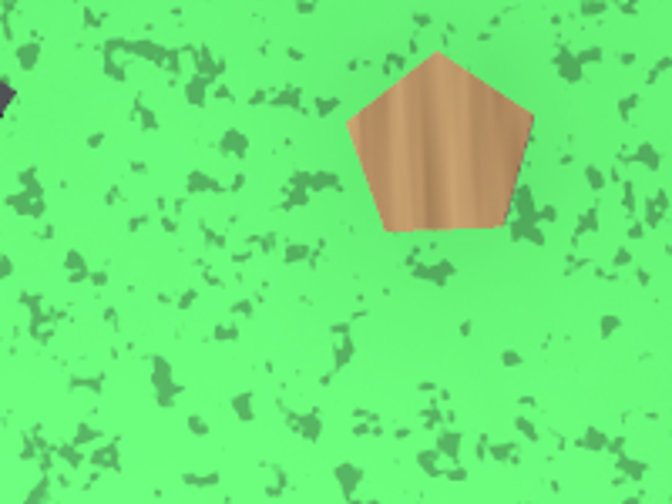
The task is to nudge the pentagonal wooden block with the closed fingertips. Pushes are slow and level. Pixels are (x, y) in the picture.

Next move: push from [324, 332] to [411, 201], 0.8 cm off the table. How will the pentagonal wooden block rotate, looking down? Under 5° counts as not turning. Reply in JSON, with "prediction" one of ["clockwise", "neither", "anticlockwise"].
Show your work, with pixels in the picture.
In the picture, it goes mostly up.
The center of mass is at [443, 151].
The push's line passes through the center of mass.
Pushing up, through the center of mass, slides it with almost no turn.
Answer: {"prediction": "neither"}
